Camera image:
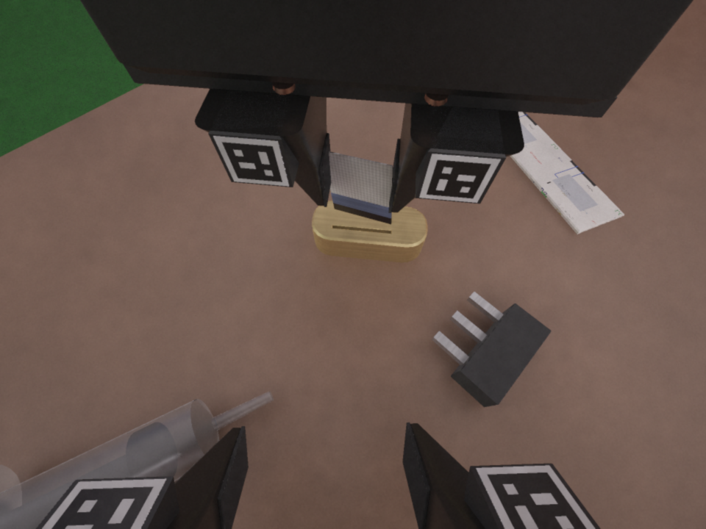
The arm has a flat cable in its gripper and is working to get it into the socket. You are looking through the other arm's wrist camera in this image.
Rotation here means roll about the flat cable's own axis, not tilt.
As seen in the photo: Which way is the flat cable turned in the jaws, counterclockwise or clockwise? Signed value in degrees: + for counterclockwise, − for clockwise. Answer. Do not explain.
-16.7
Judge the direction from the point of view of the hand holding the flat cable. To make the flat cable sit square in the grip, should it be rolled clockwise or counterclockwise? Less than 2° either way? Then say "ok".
counterclockwise
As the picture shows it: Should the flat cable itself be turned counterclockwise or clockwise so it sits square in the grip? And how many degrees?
16.7° counterclockwise
